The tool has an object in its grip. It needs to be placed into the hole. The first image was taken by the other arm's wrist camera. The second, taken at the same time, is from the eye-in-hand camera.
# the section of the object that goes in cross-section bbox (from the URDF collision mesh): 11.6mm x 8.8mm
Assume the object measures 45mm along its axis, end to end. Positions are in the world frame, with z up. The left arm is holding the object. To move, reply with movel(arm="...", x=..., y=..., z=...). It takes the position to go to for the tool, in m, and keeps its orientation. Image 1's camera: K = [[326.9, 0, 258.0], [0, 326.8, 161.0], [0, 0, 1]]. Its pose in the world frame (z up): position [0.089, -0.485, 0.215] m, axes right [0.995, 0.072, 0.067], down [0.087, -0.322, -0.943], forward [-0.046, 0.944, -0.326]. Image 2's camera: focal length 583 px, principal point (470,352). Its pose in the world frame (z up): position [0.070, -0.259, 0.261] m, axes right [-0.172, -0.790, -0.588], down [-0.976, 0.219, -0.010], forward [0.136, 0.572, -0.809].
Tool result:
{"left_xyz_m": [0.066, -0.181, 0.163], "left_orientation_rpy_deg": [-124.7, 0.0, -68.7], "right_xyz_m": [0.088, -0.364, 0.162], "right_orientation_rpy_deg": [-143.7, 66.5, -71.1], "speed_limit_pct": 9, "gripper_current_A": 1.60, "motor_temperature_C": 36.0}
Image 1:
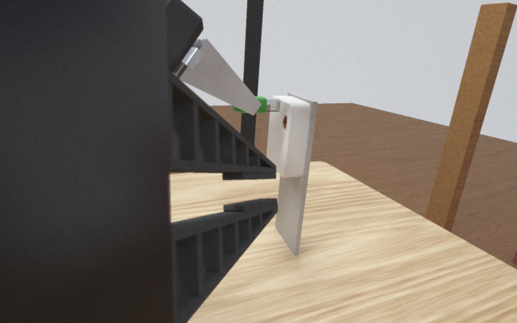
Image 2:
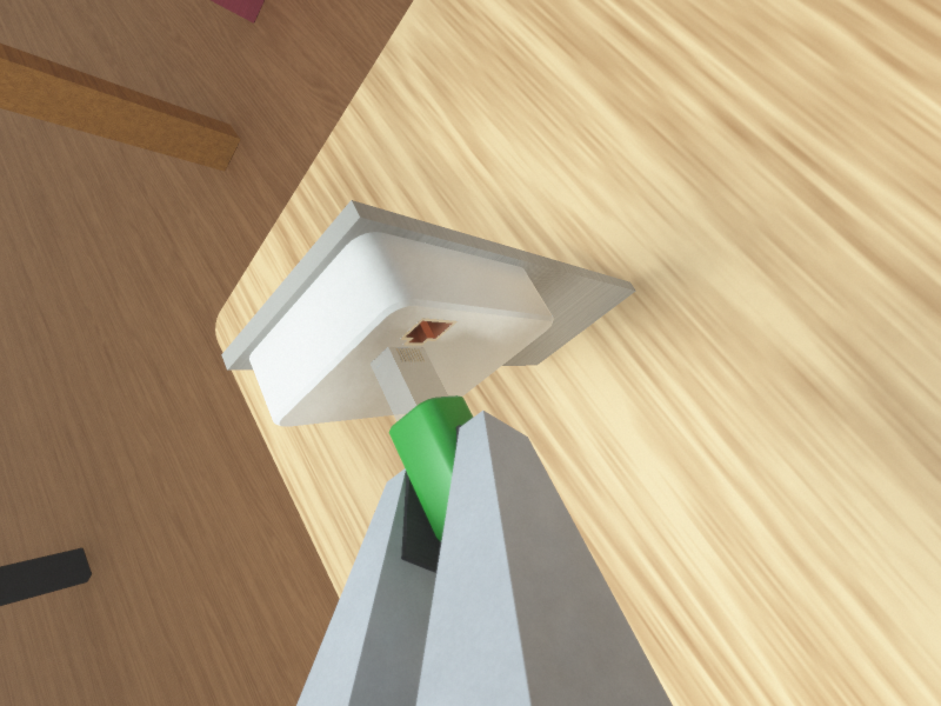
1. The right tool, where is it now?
[0.088, -0.364, 0.162]
